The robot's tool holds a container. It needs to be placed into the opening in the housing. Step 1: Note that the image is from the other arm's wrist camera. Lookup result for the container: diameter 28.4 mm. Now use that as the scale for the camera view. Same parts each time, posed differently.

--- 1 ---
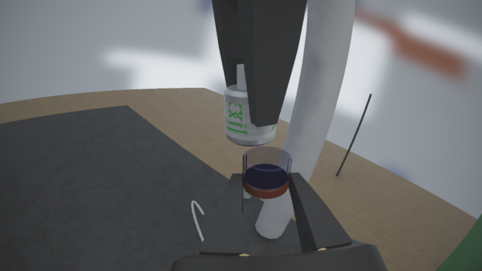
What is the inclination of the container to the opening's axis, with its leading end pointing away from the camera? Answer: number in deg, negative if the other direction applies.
0

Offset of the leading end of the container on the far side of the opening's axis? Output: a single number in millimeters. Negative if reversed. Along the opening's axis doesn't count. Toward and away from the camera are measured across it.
-14.9

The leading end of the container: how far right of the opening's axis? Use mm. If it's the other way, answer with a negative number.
-11.1
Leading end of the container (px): (250,136)

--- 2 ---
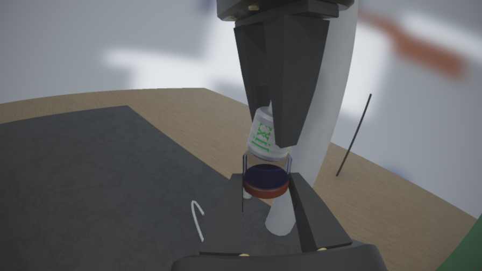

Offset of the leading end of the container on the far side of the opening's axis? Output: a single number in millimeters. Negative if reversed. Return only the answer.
2.1

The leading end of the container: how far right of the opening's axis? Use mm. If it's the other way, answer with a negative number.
-1.2
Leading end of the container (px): (265,151)

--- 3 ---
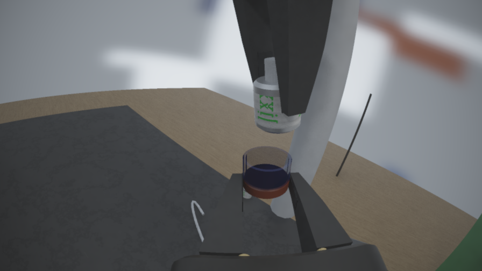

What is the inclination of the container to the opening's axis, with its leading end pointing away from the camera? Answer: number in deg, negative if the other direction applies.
5

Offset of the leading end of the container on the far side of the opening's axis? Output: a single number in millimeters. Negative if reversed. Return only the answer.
-1.3

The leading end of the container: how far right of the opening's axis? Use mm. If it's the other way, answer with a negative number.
5.4
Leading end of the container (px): (277,124)
